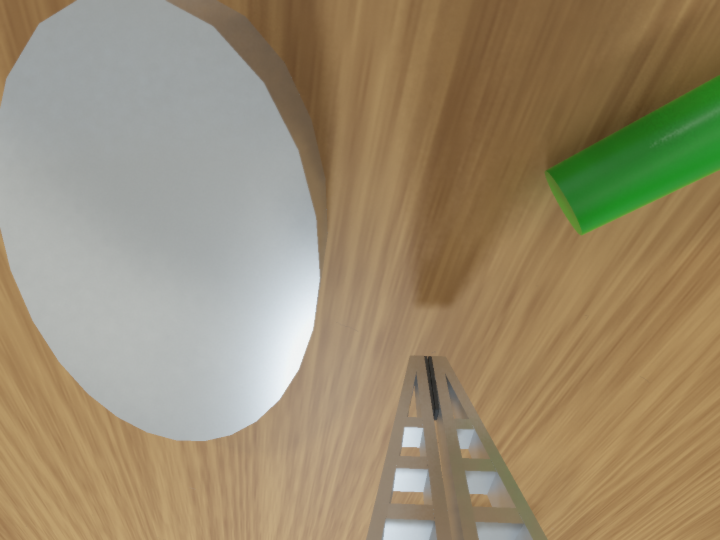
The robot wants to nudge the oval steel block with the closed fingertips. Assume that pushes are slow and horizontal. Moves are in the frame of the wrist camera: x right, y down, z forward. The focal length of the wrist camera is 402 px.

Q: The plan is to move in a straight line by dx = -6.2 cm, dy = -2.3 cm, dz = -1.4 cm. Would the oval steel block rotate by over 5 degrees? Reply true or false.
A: false

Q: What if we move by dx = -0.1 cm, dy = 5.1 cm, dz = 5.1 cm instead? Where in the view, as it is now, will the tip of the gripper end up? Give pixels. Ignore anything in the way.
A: [404, 457]

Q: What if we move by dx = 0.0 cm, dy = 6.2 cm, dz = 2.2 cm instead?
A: [416, 529]
